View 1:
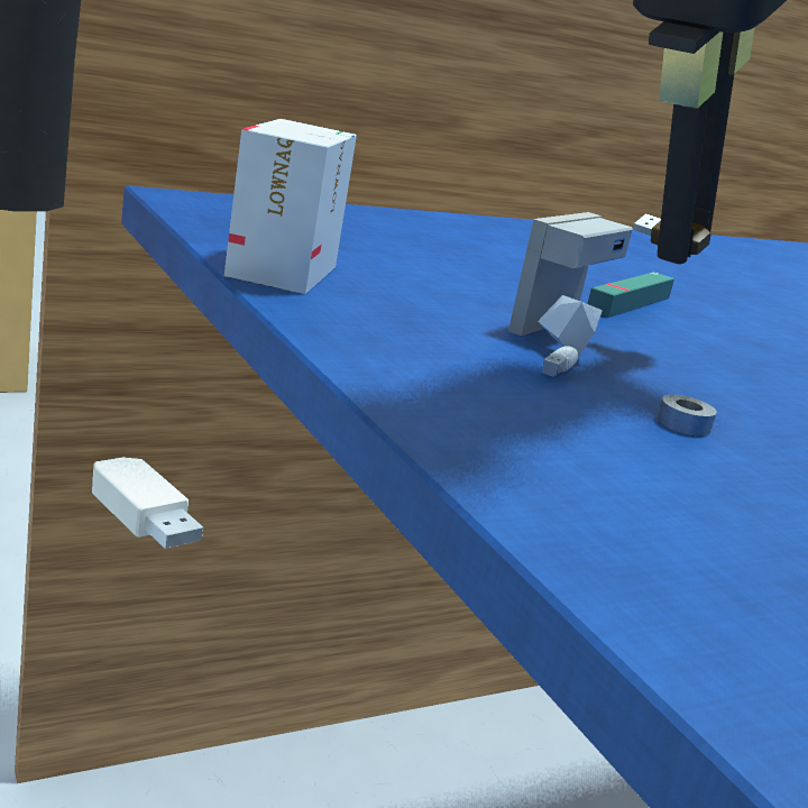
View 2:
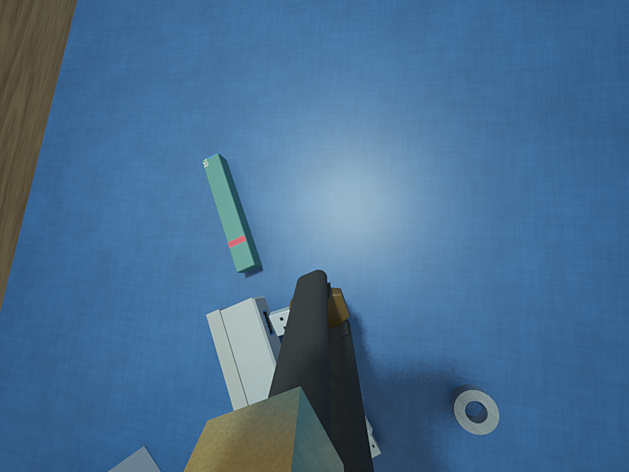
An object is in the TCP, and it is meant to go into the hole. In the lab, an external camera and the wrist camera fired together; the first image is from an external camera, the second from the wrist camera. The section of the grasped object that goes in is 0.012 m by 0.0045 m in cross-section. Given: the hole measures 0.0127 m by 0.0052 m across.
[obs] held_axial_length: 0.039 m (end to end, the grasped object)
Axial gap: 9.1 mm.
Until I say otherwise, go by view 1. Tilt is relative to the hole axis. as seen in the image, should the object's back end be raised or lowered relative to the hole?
it should be raised.

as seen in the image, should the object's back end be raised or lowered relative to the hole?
it should be raised.

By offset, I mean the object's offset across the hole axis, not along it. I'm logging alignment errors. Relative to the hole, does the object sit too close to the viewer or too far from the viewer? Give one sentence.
It sits too close to the viewer.

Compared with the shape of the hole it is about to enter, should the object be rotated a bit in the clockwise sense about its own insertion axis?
Yes

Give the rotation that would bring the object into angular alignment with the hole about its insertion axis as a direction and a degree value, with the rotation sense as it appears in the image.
clockwise 24 deg

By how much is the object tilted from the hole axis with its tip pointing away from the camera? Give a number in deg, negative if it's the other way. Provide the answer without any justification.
4

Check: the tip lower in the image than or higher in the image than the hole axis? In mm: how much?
higher, 15 mm

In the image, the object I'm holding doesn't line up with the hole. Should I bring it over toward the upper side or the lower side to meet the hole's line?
lower
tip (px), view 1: x=639, y=221
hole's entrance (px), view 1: x=618, y=245
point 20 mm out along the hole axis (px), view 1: x=651, y=254
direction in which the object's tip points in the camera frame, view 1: [-0.75, -0.39, 0.53]
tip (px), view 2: x=273, y=324
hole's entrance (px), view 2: x=268, y=322
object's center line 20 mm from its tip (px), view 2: x=310, y=313
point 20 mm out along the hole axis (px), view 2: x=299, y=309
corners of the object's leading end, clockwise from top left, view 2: x=270, y=312, x=278, y=331, x=277, y=336, x=268, y=316
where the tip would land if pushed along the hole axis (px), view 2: x=258, y=330
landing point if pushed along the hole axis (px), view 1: x=624, y=217

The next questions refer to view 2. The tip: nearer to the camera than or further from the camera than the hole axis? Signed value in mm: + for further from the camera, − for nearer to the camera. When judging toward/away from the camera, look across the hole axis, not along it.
-16

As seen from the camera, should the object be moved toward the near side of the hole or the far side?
far

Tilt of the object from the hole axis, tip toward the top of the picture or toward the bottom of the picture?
up

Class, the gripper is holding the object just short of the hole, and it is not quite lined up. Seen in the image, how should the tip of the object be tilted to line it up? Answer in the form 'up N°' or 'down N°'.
down 5°
